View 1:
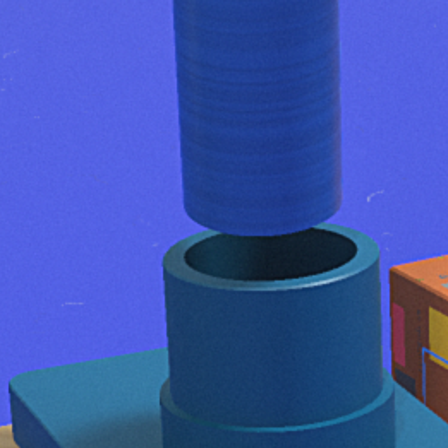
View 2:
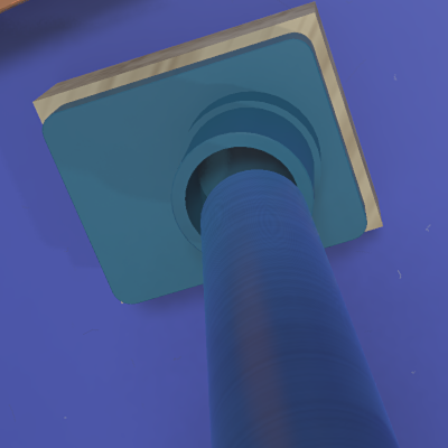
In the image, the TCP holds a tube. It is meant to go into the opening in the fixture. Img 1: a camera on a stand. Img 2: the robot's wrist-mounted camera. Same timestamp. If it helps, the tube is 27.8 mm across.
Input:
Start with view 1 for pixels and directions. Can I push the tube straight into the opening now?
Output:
No. Tilt the tube's back end 8.6 deg away from the viewer, pivoting on its tip. Shift the tube 4.3 mm away from the viewer. Then push it straight in.
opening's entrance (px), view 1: (270, 252)
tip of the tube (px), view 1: (263, 200)
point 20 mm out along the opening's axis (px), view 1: (265, 143)
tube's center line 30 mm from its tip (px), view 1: (257, 39)
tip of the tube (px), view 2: (255, 220)
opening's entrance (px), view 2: (242, 201)
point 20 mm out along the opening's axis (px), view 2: (235, 230)
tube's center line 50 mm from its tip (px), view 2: (275, 315)
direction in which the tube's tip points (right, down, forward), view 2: [-0.17, -0.31, 0.94]
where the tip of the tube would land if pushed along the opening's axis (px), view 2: (258, 204)
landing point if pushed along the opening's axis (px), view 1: (265, 260)
